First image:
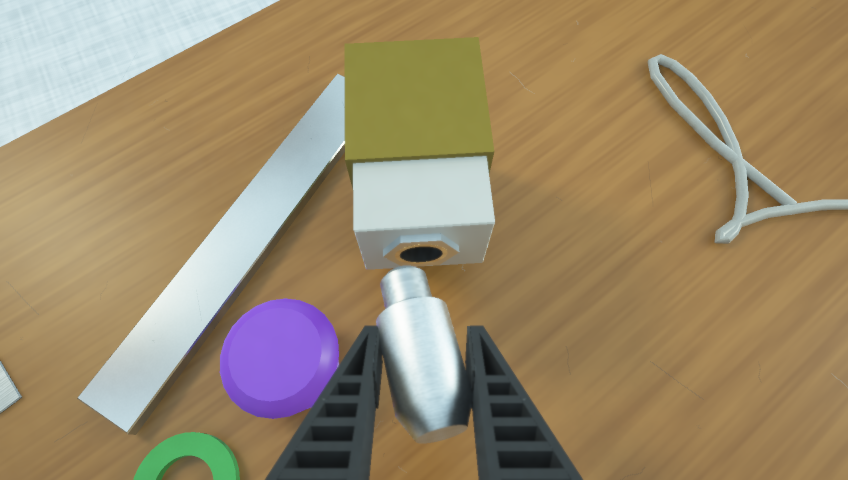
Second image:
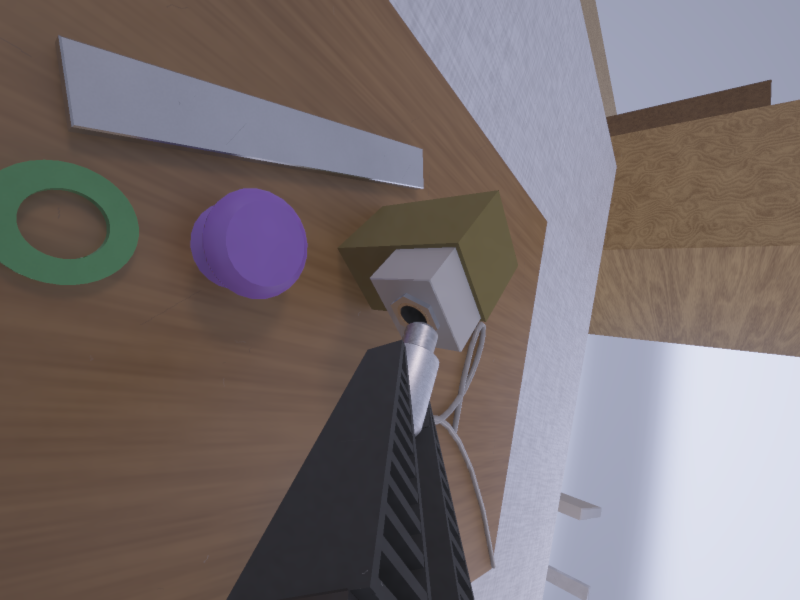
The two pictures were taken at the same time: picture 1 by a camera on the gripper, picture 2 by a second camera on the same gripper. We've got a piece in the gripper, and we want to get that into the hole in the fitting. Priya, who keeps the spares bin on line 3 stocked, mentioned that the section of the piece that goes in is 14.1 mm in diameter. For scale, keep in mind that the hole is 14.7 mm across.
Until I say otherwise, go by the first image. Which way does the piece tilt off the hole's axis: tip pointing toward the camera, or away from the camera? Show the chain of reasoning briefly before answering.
If it were straight, the piece would be seen about 71° from end-on
It's seen about 60° from end-on
Its back end leans 71 - 60 = 11° toward the camera, so its tip points away from the camera
Final answer: away

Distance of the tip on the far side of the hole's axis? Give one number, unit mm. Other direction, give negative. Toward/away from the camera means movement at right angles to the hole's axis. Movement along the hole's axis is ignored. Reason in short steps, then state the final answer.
The first image: tip at [401, 274], hole at [421, 254]
The second image: tip at [422, 328], hole at [413, 317]
Let g be the gap along the axis, d the offset away from the first image's camera, and s the offset to the right in the first image
s ≈ -6.6 mm
In the first image it looks 5.6 mm out along the axis: 0.93 g + 0.37 d + 0.01 s = 5.6
In the second image it looks 6.1 mm across the axis (right is positive): -0.69 d + 0.72 s = 6.1
Solving: g = 12.3 mm, d = -15.7 mm
Final answer: -15.7

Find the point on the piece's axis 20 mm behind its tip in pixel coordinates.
[416, 334]

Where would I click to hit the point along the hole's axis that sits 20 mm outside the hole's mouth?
[424, 311]

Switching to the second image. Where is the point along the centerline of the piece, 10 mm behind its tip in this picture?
[416, 348]

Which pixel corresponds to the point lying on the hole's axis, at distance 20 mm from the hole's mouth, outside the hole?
[391, 347]

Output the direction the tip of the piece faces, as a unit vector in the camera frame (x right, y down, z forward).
[0.30, -0.77, 0.56]

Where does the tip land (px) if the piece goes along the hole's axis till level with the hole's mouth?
[436, 309]

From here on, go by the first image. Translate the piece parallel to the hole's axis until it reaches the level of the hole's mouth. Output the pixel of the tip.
[399, 237]
